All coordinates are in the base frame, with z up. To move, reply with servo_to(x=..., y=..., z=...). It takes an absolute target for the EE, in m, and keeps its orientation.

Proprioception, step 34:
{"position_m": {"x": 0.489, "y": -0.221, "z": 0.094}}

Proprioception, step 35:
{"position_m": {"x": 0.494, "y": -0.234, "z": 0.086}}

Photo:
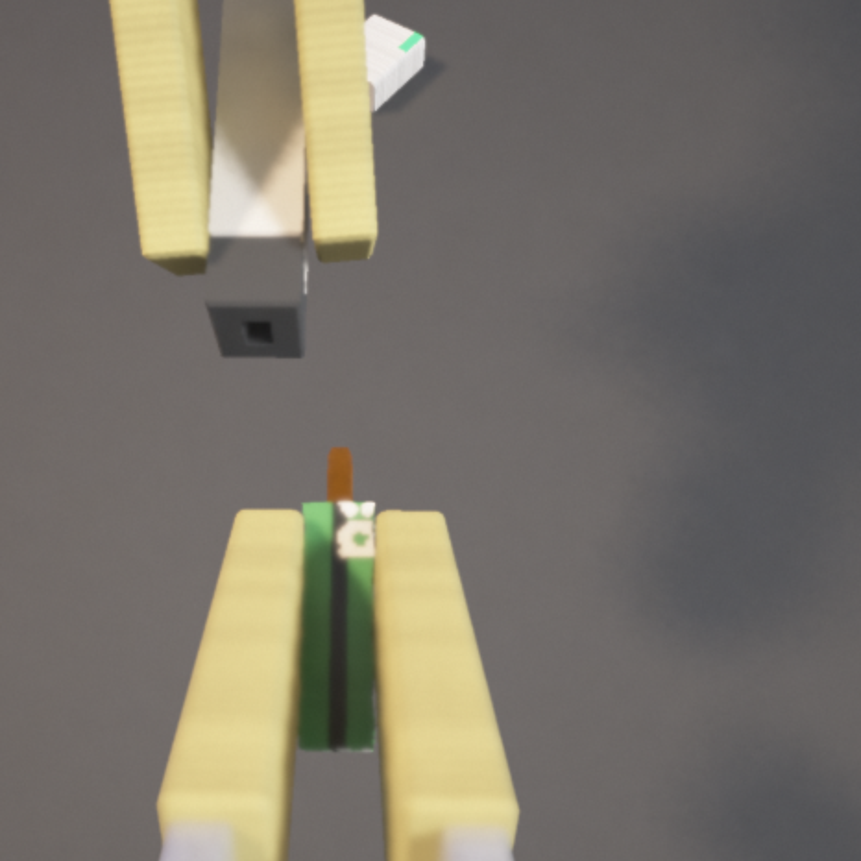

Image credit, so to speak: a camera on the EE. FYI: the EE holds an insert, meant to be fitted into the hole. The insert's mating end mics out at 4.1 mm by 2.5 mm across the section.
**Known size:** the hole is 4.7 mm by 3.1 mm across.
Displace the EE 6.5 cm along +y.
servo_to(x=0.494, y=-0.169, z=0.086)
